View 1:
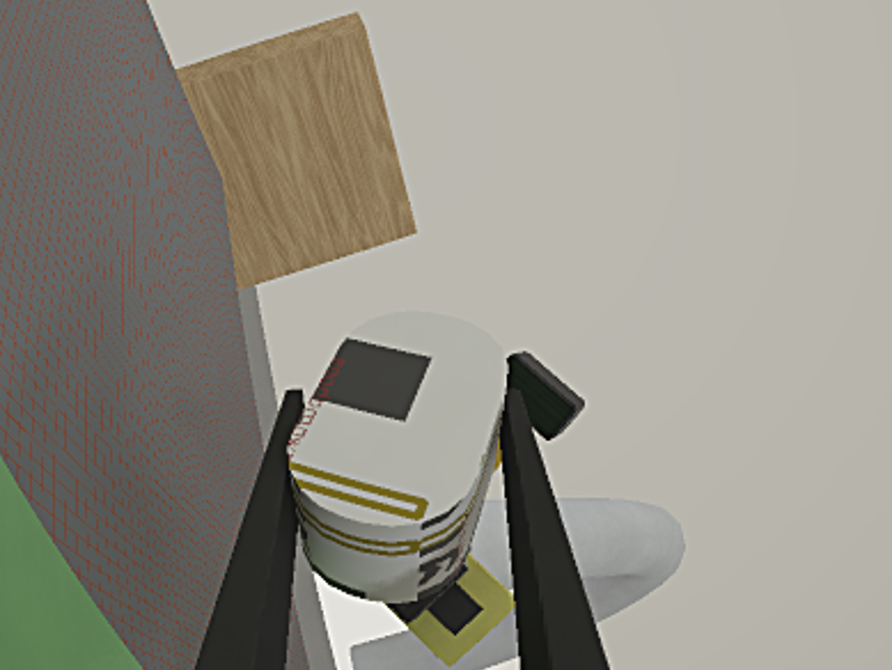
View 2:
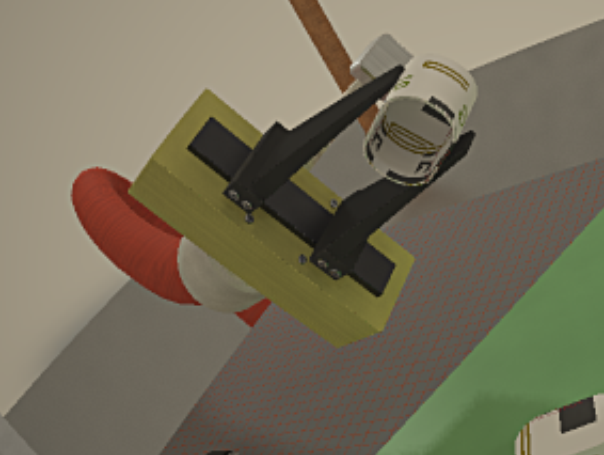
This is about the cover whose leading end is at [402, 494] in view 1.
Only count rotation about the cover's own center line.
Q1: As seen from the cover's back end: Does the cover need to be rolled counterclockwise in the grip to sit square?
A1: Yes
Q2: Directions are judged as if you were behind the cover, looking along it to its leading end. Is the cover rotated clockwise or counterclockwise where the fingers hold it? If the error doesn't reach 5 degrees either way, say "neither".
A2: Clockwise
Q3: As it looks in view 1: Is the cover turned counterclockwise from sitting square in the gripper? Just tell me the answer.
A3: No
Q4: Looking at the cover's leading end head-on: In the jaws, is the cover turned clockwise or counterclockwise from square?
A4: Counterclockwise
